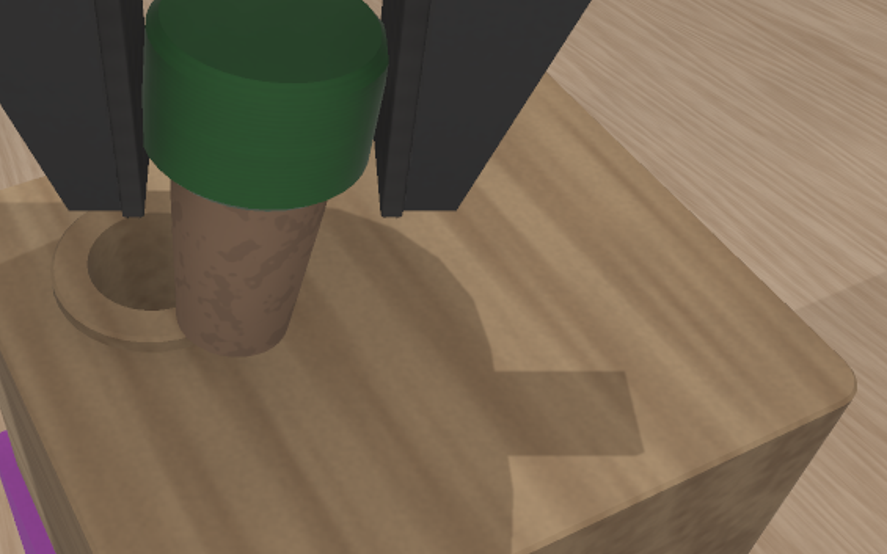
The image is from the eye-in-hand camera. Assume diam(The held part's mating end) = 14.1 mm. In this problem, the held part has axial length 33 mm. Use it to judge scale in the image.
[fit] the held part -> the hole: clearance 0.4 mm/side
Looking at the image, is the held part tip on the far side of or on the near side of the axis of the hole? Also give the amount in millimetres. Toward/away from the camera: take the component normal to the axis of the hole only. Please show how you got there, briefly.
Tip at (232, 316), hole at (155, 259)
Gap along the axis ≈ 5.4 mm
Pushed straight in, it lands at (233, 350)
Its miss has a component of 96.0 px to the near side
Scale that way ≈ 7.01 px/mm
Offset = 96.0 / 7.01 = 13.7 mm
So: 13.7 mm to the near side

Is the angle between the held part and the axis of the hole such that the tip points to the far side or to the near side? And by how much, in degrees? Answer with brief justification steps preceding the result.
If it were straight, the held part would be seen about 41° from end-on
It's seen about 46° from end-on
Its back end leans 46 - 41 = 5° to the far side, so its tip points to the near side
So: 5° to the near side

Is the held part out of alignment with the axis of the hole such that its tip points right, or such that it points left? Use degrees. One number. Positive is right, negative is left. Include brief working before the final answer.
Tip at (232, 316)
30 mm back along its center line: (267, 49)
If it were straight, that would be at (224, 67)
The difference has a component of 44.9 px right
At about 12.52 px/mm, that's 44.9 / 12.52 = 3.6 mm
Its back end leans asin(3.6 / 30) = 7° that way, so its tip points left
So: -7

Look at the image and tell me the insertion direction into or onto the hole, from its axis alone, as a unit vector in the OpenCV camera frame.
[0.00, 0.62, 0.79]
